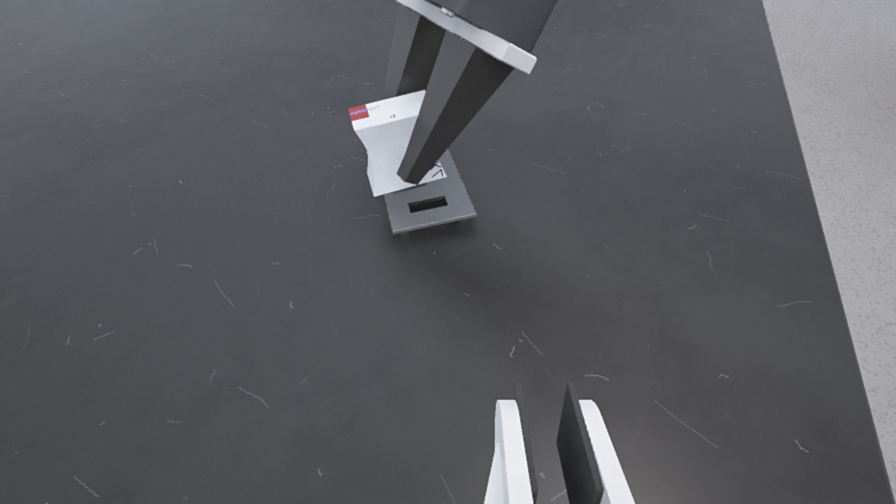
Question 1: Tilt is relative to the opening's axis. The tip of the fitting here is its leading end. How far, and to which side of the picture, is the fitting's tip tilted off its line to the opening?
3° to the right
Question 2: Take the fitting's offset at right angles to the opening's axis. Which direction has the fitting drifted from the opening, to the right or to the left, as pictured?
It has drifted to the left.
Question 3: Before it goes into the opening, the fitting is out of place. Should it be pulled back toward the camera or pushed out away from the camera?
Pulled back
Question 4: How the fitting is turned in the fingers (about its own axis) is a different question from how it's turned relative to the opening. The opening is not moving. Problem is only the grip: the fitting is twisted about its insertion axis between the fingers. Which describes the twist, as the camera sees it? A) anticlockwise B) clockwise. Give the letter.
B
